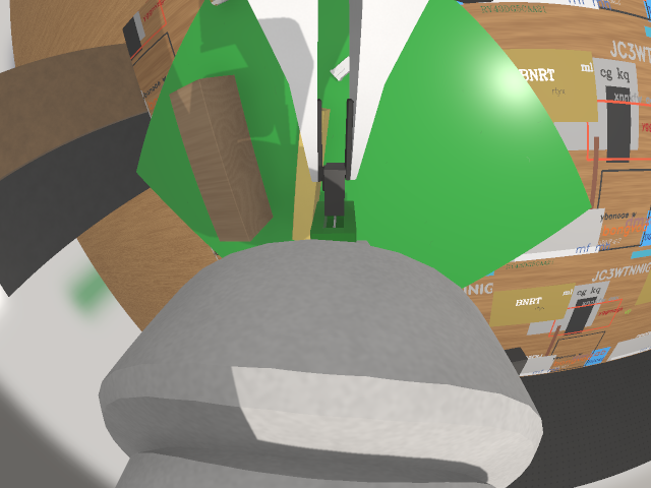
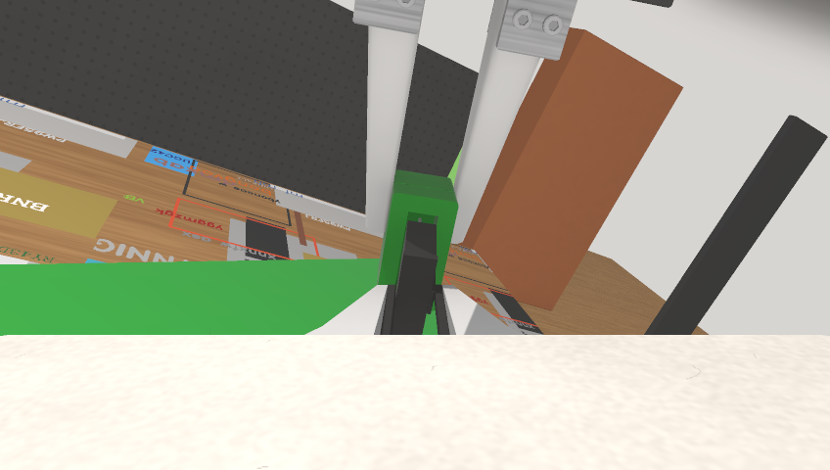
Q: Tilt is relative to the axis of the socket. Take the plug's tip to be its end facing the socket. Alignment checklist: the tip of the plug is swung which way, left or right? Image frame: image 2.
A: right
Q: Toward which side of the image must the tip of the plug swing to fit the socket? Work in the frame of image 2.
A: Left
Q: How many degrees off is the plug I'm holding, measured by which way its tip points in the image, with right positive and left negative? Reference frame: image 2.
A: 4°
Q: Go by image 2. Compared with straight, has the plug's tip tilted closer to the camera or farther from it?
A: Closer to the camera.
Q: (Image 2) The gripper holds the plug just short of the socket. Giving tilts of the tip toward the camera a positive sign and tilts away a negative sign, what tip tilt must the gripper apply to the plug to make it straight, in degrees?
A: -6°
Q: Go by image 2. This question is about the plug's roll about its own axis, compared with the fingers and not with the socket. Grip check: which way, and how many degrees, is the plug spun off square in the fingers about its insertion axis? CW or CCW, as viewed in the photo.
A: CW 9°
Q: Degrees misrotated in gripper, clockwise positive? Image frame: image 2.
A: +9°
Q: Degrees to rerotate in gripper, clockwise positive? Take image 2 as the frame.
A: -9°
